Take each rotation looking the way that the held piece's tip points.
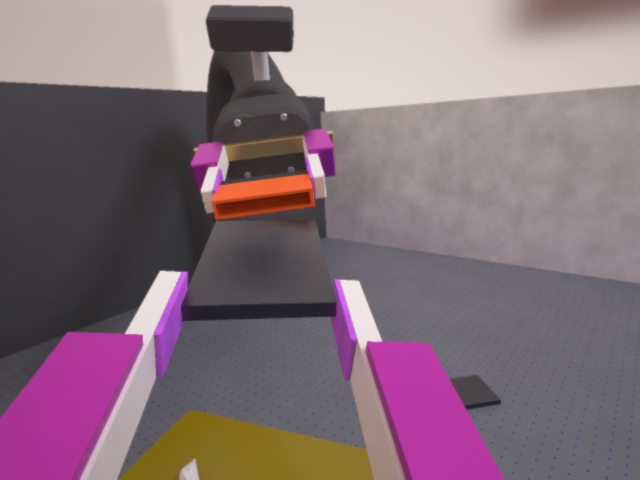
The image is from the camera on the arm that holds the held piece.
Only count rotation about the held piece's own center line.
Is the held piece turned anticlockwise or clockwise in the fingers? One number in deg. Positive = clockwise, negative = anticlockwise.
-4.5

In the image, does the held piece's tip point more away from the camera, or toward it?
away
